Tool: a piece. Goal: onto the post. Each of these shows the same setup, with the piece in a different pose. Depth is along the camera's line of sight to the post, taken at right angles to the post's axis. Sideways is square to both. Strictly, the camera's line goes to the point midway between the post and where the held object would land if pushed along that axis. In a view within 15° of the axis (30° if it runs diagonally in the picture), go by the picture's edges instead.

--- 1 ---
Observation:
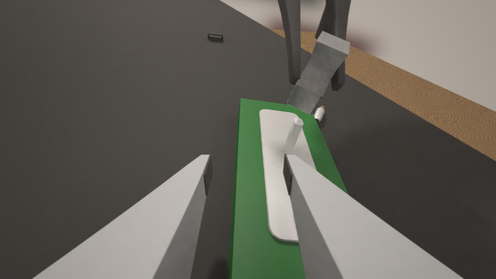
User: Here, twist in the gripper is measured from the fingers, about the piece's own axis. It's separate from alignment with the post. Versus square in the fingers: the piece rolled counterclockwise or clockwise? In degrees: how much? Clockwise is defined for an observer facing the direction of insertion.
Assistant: 23 degrees clockwise
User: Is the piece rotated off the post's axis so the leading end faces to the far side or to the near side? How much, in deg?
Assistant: 3 degrees to the far side
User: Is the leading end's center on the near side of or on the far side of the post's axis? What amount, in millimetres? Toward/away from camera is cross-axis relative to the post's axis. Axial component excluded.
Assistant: 6.1 mm to the far side

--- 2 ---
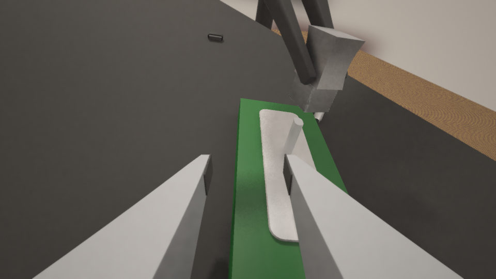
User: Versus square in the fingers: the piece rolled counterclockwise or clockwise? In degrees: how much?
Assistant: 0 degrees
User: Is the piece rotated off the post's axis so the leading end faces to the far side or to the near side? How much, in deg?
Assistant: 3 degrees to the near side
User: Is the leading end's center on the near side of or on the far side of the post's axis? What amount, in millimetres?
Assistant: 3.6 mm to the near side

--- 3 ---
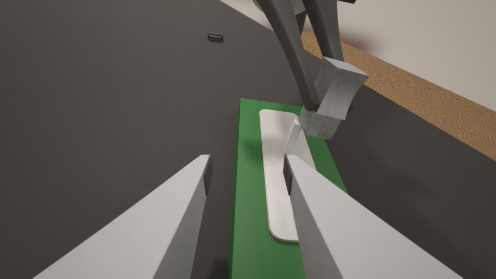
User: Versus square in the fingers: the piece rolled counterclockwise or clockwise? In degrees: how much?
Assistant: 11 degrees clockwise
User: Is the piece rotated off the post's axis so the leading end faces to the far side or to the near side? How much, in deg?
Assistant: 7 degrees to the near side
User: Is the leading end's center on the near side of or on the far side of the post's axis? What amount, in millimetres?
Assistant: 6.5 mm to the near side
